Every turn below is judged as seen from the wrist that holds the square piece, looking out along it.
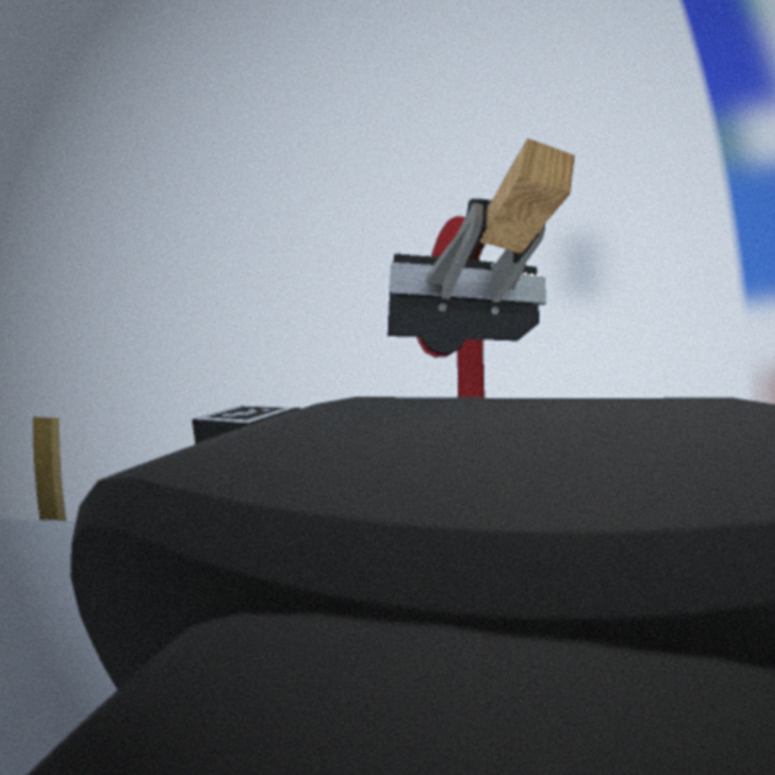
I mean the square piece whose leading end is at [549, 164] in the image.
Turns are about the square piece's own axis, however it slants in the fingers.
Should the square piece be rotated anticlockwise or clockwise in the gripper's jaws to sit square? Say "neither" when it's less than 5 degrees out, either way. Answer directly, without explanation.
Clockwise

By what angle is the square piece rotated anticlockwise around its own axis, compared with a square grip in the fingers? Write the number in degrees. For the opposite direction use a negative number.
10
